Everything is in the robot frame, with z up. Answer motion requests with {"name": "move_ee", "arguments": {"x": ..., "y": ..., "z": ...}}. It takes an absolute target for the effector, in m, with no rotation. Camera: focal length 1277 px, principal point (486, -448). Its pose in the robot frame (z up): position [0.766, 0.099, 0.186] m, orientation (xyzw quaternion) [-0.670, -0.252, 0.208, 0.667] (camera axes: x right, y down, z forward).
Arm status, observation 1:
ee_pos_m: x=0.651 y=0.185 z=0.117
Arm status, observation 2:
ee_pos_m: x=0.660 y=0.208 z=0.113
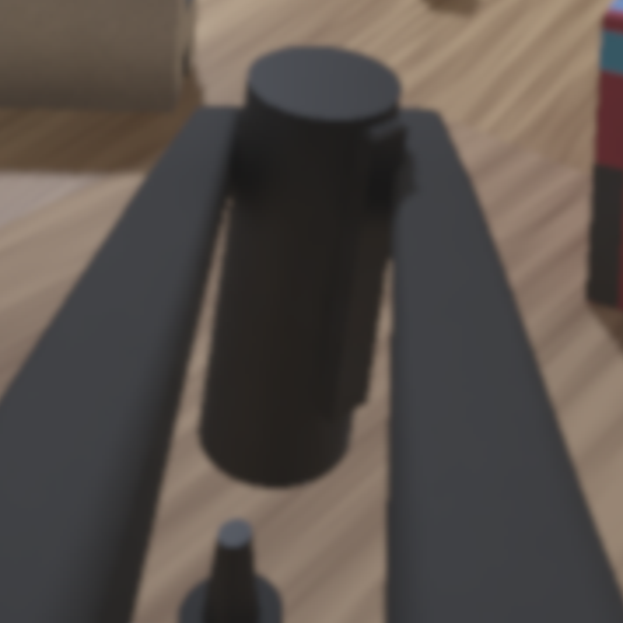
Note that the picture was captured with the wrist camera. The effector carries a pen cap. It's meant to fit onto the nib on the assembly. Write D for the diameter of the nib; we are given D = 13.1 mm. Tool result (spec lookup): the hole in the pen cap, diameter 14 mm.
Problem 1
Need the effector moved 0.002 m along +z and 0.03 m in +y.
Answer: {"name": "move_ee", "arguments": {"x": 0.660, "y": 0.238, "z": 0.115}}
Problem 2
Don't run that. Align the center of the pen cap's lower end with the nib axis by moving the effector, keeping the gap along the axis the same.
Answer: {"name": "move_ee", "arguments": {"x": 0.659, "y": 0.203, "z": 0.113}}
